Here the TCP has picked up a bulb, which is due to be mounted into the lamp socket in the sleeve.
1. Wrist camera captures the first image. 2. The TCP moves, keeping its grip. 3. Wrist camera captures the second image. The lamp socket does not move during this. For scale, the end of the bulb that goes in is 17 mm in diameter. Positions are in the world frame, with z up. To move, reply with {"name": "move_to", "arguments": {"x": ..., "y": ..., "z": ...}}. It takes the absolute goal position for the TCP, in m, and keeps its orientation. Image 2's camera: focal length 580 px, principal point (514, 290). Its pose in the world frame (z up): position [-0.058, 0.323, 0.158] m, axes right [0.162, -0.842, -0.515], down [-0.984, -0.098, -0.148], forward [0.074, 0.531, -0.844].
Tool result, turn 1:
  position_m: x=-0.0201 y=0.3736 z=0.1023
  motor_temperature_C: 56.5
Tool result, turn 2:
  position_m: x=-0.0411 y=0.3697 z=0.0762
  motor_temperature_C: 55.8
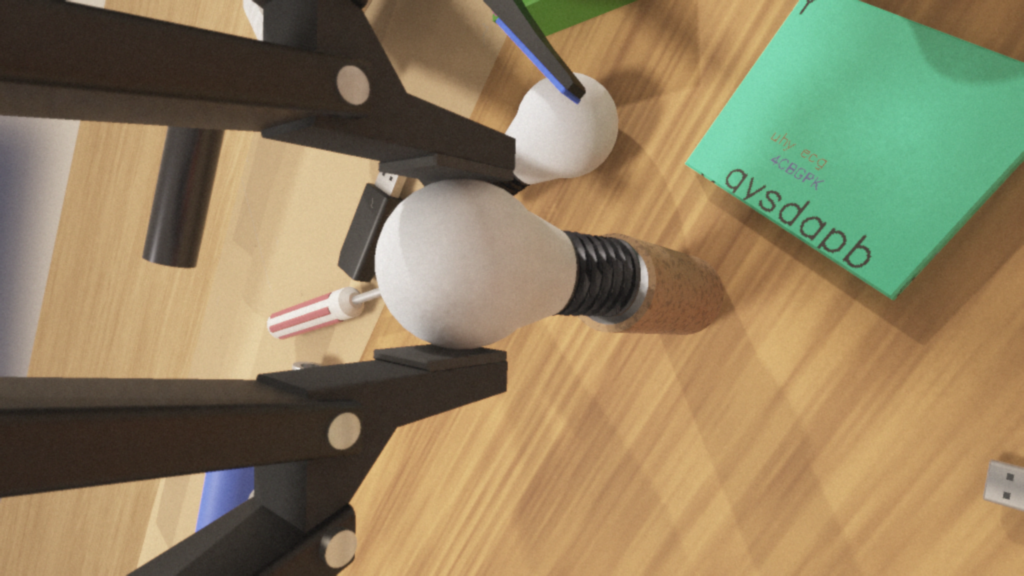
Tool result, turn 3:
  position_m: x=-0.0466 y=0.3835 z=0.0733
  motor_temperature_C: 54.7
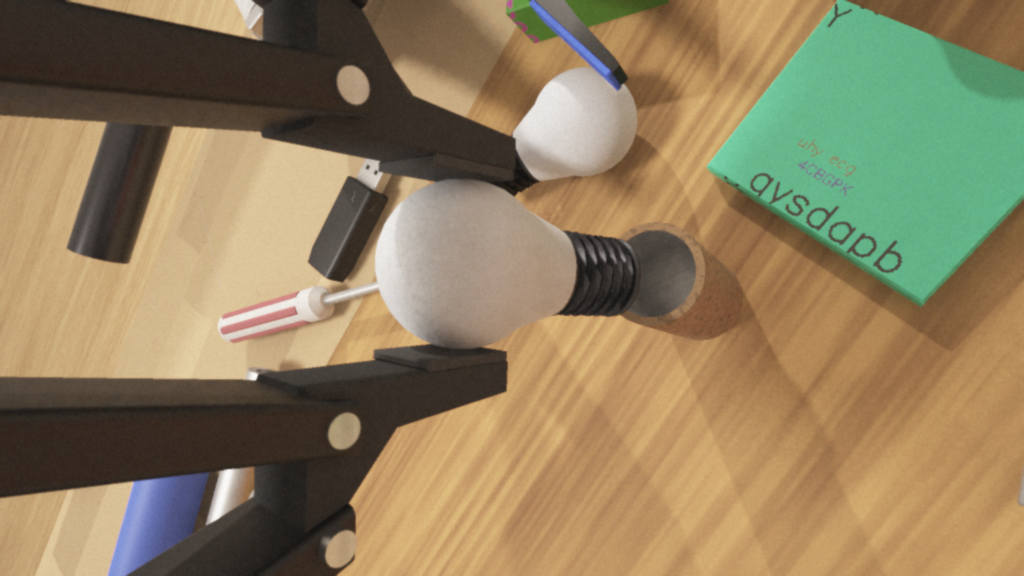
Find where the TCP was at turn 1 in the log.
x=-0.0201 y=0.3736 z=0.1023

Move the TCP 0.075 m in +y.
{"name": "move_to", "arguments": {"x": -0.0466, "y": 0.4585, "z": 0.0733}}
